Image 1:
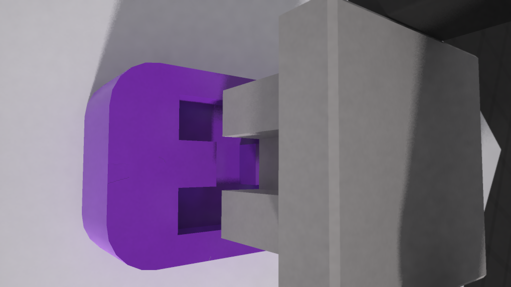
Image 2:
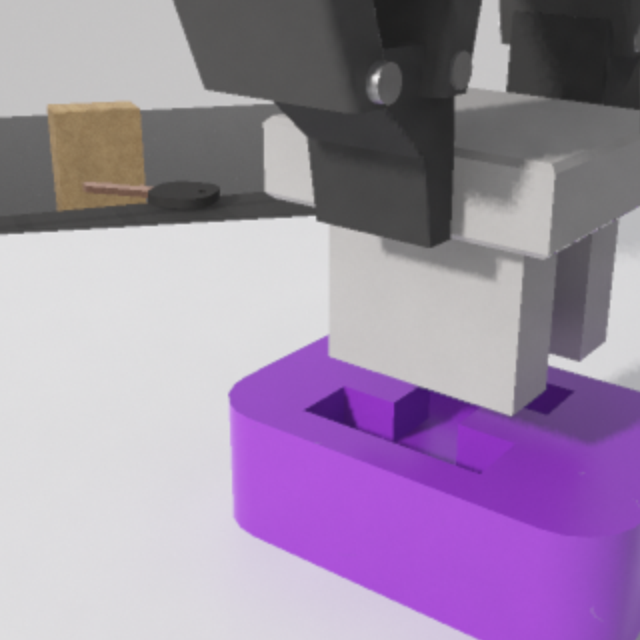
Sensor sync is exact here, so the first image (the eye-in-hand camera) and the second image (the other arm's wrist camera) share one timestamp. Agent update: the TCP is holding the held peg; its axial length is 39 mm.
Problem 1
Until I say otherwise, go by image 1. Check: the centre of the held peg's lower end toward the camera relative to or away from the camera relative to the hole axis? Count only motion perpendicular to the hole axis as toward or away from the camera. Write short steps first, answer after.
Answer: Image 1: leading end at x=278, y=164, hole at x=236, y=164
Image 2: leading end at x=471, y=348, hole at x=443, y=400
Let g be the gap along the axis, d the offset away from image 1's camera, and s the offset downward in image 1
s ≈ 0.2 mm
In image 1 it looks 10.6 mm out along the axis: 0.56 g + 0.83 d = 10.6
In image 2 it looks 8.9 mm out along the axis: 0.89 g - 0.23 d - 0.4 s = 8.9
Solving: g = 11.4 mm, d = 5.1 mm
Answer: Away

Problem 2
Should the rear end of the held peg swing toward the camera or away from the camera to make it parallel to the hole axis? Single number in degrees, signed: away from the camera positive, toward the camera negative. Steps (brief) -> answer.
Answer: Leading end at x=278, y=164
30 mm back along its center line: x=379, y=162
If it were straight, that would be at x=379, y=162
The difference has a component of 0.0 px toward the camera
At about 3.08 px/mm, that's 0.0 / 3.08 = 0.0 mm
Its rear end leans asin(0.0 / 30) = 0° that way
Answer: 0

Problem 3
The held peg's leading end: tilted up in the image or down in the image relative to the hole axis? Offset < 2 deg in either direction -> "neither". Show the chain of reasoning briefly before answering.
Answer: Leading end at x=278, y=164
30 mm back along its center line: x=379, y=162
If it were straight, that would be at x=379, y=162
The difference has a component of 0.0 px up in the image
At about 5.17 px/mm, that's 0.0 / 5.17 = 0.0 mm
Its rear end leans asin(0.0 / 30) = 0° that way
Answer: neither
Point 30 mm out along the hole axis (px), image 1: x=317, y=162
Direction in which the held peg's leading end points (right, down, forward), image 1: [-0.60, 0.05, 0.80]
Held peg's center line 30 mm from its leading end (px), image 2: x=481, y=174
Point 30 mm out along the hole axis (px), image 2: x=451, y=236
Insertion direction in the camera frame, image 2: [-0.04, 0.94, 0.34]
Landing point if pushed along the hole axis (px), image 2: x=468, y=408
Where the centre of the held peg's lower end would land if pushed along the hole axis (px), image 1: x=251, y=164
